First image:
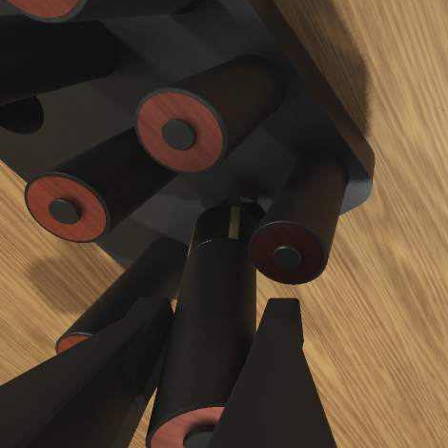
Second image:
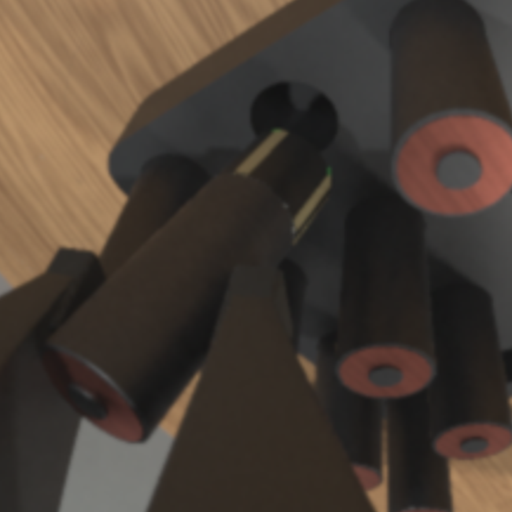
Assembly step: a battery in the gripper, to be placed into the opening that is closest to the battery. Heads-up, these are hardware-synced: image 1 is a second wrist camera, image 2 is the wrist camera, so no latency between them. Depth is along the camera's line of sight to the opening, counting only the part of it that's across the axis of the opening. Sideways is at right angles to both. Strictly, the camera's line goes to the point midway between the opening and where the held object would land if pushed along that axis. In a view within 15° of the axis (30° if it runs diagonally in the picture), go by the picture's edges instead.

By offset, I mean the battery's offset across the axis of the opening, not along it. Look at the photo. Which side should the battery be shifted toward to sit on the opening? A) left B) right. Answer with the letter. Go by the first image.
B

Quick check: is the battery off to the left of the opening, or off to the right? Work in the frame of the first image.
It's off to the left.

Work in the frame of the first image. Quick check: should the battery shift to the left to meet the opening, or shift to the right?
It should shift to the right.

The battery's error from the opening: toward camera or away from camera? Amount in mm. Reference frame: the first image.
Toward camera, 4 mm.

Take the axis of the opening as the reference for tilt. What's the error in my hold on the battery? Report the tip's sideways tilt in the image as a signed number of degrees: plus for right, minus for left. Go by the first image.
-17°

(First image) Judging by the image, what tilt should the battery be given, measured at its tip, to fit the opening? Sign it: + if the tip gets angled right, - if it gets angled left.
17°
